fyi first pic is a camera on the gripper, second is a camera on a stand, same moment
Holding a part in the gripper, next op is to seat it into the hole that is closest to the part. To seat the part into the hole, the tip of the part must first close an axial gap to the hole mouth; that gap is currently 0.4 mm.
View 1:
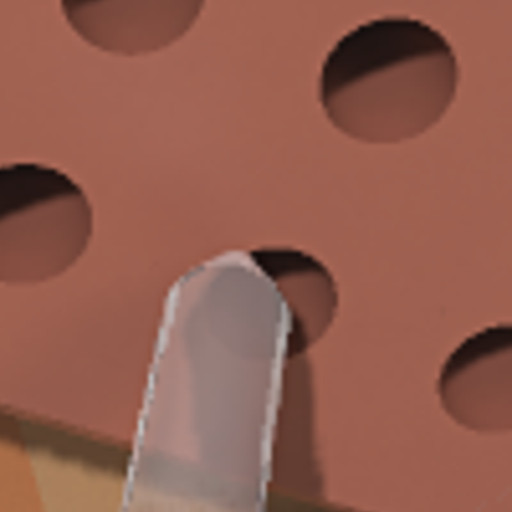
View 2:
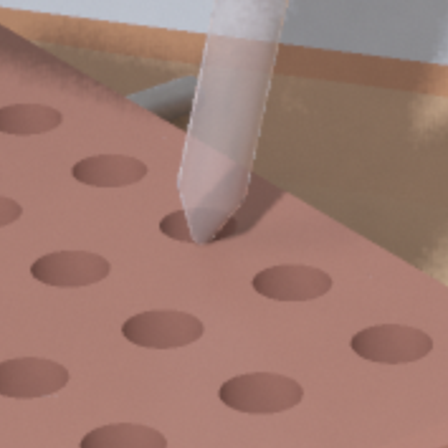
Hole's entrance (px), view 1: (271, 305)
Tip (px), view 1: (236, 263)
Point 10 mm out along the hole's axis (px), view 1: (290, 376)
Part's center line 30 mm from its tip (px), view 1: (196, 483)
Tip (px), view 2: (200, 239)
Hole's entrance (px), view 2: (198, 225)
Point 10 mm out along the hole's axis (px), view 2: (198, 157)
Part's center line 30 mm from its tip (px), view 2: (240, 50)
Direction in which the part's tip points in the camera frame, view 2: [-0.20, 0.85, 0.50]
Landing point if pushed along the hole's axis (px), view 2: (200, 242)
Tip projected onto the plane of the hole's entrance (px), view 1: (235, 260)

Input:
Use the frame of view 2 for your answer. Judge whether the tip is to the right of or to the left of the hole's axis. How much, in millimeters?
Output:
Right, 0.3 mm

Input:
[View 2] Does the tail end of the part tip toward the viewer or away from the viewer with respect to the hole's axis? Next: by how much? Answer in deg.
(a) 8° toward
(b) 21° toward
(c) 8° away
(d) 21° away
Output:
a

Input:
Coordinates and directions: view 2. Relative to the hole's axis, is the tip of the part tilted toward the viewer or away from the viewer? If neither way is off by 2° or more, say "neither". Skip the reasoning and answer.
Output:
Away

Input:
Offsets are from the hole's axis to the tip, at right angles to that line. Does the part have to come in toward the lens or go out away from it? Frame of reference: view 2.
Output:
out

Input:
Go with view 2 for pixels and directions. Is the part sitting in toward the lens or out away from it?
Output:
in

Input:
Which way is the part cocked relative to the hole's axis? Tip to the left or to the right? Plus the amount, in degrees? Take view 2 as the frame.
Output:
Left, 10°

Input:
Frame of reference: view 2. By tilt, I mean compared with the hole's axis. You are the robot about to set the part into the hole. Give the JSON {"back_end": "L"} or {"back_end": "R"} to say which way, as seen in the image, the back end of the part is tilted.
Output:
{"back_end": "R"}

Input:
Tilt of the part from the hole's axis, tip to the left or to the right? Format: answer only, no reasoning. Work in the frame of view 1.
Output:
Right

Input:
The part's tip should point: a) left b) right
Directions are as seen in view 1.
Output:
a
